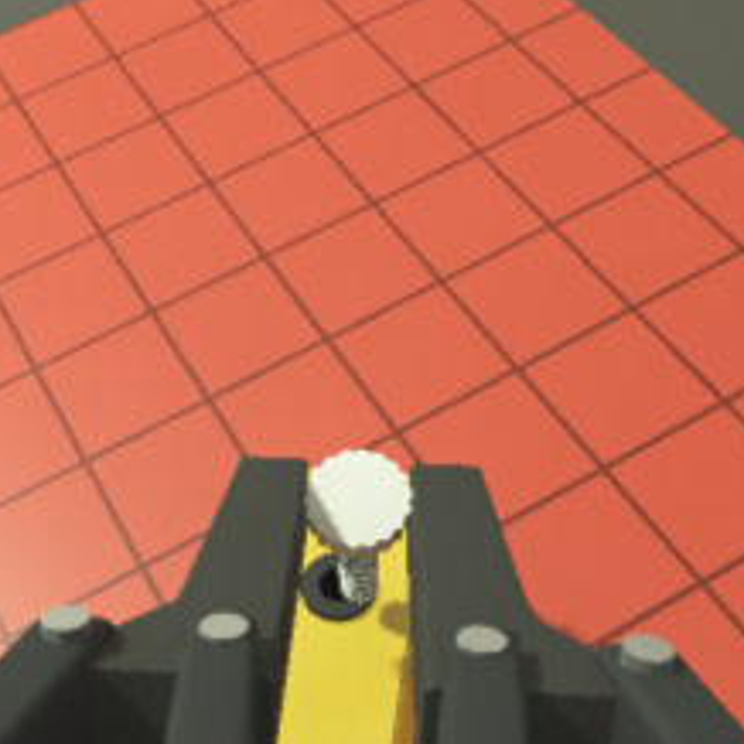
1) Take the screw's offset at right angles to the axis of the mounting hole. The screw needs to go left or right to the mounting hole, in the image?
Left
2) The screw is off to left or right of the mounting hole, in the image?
Right
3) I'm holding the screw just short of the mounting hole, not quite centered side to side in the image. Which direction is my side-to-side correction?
Leftward.
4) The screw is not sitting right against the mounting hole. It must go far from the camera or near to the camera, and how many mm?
Far from the camera, by 3.6 mm.
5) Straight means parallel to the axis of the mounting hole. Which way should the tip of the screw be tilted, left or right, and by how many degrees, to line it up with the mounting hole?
Right, 1.9 degrees
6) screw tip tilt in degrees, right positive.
-1.9
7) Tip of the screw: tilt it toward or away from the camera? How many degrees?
Toward, 4.7°
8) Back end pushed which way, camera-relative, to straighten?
Away from the camera.
